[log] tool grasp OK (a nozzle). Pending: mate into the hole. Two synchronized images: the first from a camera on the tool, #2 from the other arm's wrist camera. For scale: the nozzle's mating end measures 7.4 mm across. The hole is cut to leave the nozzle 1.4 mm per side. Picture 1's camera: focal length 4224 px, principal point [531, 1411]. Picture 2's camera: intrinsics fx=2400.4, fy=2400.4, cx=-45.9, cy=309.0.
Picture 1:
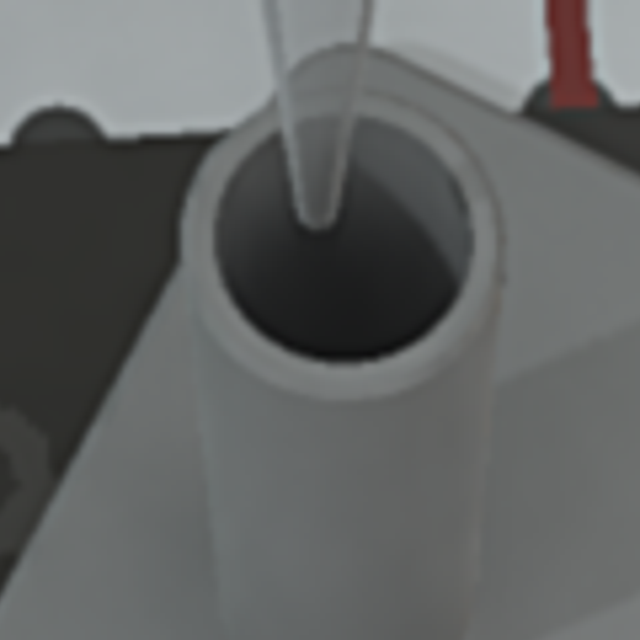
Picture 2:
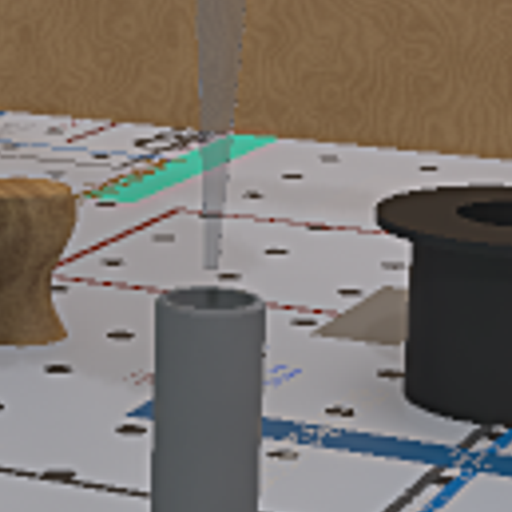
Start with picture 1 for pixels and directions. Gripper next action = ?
It's lined up and straight, so guide it straight in.
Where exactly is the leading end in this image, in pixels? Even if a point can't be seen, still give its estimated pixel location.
[317, 210]
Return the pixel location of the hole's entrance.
[343, 239]
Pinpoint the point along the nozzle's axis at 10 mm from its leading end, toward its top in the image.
[317, 102]
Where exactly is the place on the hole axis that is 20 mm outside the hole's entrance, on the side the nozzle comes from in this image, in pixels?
[341, 18]
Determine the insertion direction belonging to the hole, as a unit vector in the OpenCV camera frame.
[-0.04, 0.11, 0.99]
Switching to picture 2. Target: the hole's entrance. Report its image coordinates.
[210, 298]
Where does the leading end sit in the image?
[211, 267]
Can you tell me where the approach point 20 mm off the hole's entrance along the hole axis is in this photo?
[216, 128]
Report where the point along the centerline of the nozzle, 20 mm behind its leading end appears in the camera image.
[217, 95]
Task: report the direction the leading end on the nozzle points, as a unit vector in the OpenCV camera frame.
[-0.01, 0.97, 0.24]
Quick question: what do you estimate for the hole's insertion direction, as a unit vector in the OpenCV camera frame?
[0.00, 0.97, 0.25]
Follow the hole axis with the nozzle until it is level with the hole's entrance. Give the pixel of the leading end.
[210, 301]
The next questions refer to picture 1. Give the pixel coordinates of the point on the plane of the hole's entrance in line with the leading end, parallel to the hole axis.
[318, 250]
